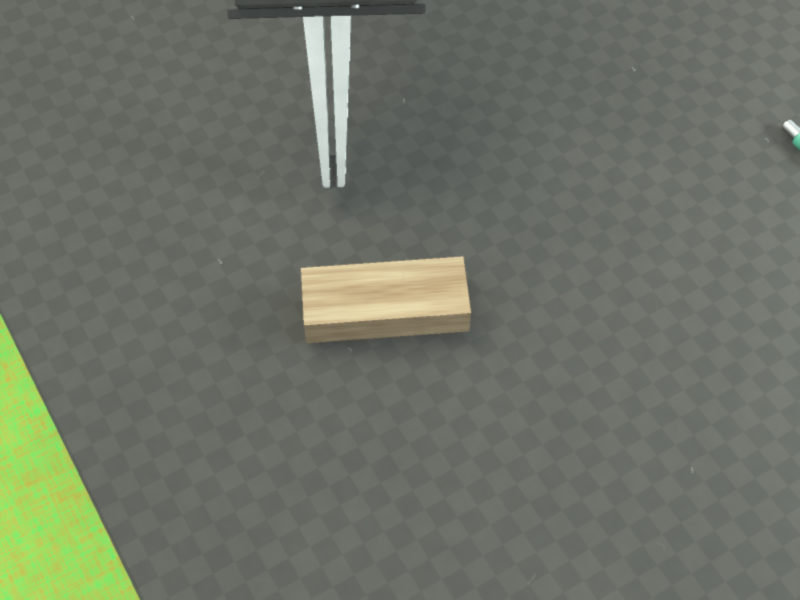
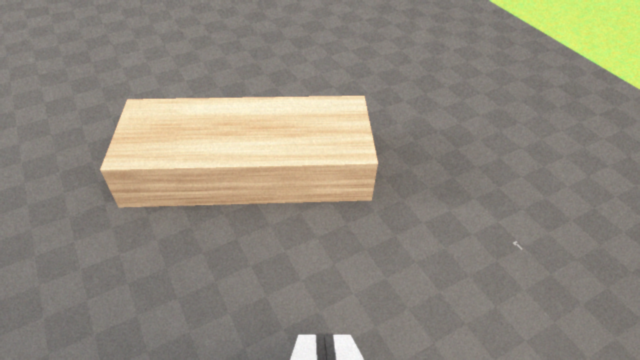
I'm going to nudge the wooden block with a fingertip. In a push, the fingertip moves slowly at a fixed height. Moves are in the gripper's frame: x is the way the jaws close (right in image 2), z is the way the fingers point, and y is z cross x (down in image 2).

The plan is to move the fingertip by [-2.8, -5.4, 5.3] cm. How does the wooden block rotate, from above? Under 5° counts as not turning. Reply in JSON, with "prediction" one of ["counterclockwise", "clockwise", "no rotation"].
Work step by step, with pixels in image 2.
The push goes from [324, 350] to [247, 151].
In image 2, it goes mostly up.
The center of mass is at [247, 148]. Projected to the push's height, it's at [246, 140].
The push's line passes through the center of mass.
Pushing up, through the center of mass, slides it with almost no turn.
Answer: {"prediction": "no rotation"}
